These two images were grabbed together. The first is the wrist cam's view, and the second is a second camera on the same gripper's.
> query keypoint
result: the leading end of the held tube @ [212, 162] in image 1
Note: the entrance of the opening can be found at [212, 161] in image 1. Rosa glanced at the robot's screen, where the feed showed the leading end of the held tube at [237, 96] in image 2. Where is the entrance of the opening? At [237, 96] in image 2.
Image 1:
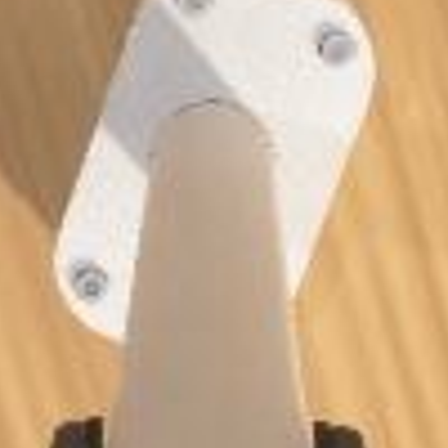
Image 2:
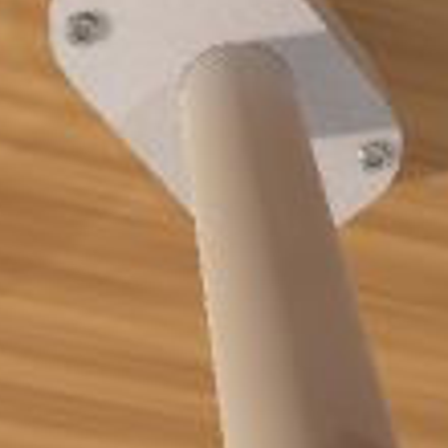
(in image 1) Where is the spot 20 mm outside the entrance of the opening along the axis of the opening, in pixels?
[211, 209]
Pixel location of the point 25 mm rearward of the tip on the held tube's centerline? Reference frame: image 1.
[211, 224]
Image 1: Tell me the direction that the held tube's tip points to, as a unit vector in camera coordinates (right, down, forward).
[0.02, -0.18, 0.98]
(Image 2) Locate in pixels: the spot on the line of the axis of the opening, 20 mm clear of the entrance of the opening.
[253, 170]
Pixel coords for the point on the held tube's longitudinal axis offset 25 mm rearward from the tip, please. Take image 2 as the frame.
[257, 191]
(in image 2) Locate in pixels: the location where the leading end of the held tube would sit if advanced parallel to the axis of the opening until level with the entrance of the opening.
[237, 96]
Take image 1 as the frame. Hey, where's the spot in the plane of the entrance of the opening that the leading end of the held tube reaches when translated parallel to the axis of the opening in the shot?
[212, 161]
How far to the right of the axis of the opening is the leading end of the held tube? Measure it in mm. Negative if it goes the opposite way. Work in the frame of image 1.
0
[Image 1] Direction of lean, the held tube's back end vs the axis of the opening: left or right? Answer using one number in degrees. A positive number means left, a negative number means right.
0
